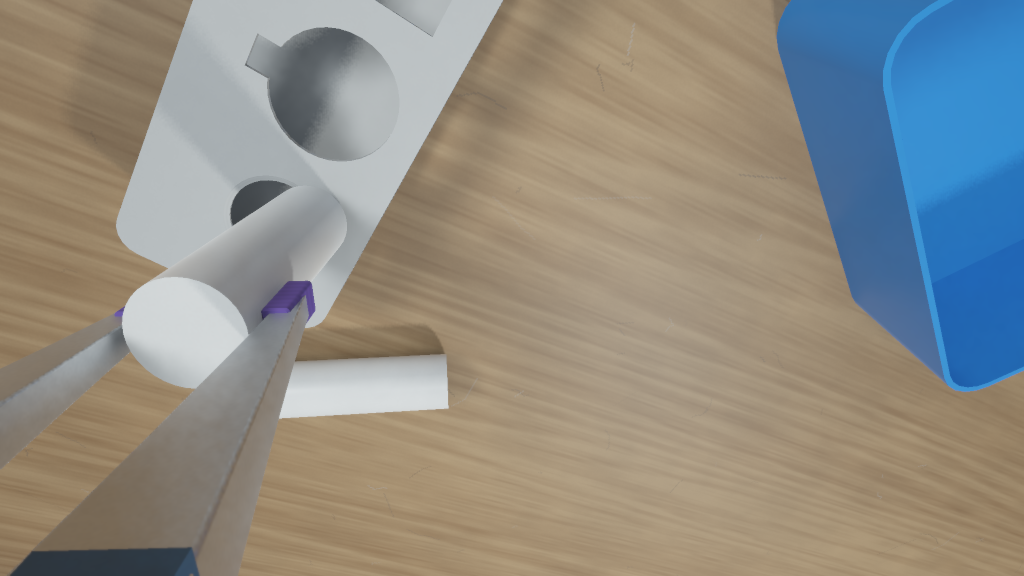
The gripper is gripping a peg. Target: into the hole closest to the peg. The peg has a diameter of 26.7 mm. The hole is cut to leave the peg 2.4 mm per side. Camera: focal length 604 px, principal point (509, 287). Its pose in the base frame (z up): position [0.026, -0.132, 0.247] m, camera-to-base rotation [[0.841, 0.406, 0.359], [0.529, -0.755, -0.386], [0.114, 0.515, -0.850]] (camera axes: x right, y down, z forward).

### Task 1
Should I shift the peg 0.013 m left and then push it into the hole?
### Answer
Not yet. Tilt the peg's back end 6.7° down in the image, pivoting on its tip. Then make that move, and push it straight in.
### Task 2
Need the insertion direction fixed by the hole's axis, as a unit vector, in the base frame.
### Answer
[0.10, 0.00, -1.00]
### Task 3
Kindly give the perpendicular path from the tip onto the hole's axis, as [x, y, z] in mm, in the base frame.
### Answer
[-10.7, -7.9, -1.1]
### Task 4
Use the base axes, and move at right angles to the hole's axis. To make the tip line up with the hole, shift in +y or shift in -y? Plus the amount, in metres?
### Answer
-y, 0.008 m
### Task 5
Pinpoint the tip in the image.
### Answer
(309, 222)
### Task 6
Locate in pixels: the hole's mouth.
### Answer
(274, 223)
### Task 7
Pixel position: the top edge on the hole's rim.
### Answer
(265, 181)
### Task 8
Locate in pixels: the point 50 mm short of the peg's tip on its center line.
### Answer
(256, 270)
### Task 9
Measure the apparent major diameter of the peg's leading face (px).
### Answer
79 px
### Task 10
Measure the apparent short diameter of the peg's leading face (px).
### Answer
69 px
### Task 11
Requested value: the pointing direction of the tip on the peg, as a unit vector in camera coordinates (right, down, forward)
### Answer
[-0.02, -0.37, 0.93]
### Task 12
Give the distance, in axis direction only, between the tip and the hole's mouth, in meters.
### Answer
0.002 m
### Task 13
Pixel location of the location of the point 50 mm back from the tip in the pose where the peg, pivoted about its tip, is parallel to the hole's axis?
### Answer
(262, 289)
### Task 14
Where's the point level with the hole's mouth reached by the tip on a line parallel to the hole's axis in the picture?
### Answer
(311, 220)
